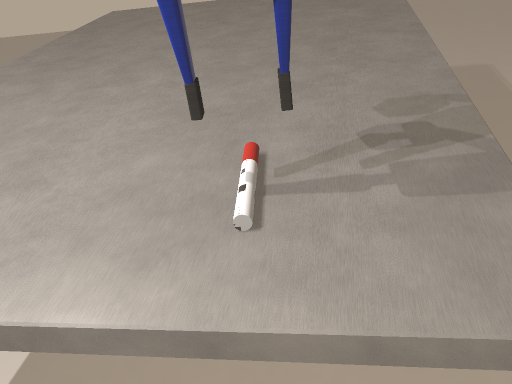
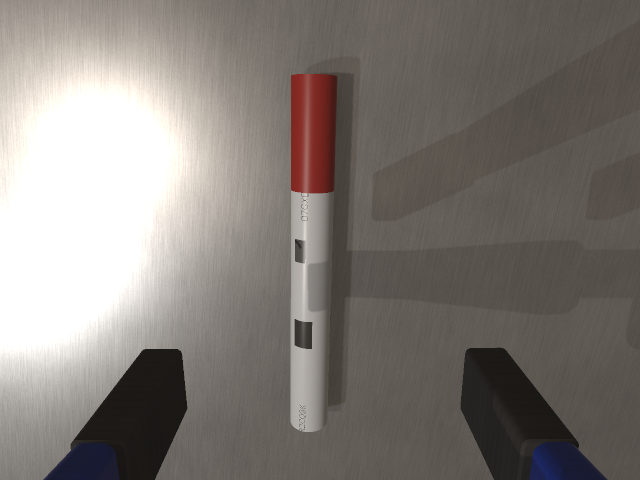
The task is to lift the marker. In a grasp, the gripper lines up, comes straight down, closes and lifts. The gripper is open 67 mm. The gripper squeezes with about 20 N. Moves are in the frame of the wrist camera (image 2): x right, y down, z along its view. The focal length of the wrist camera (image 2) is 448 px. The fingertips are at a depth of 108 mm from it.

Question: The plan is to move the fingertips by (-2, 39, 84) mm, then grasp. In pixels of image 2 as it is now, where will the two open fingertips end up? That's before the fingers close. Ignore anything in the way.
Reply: (238, 409) and (394, 409)

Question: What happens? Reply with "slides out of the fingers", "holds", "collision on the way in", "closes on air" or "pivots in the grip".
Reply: holds

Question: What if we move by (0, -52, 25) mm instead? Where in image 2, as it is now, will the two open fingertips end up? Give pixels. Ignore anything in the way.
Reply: (210, 179) and (435, 178)

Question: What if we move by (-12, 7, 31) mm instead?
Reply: (177, 370) and (392, 369)

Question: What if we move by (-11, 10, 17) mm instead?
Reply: (164, 394) and (402, 394)

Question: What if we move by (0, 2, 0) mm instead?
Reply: (185, 389) and (462, 388)
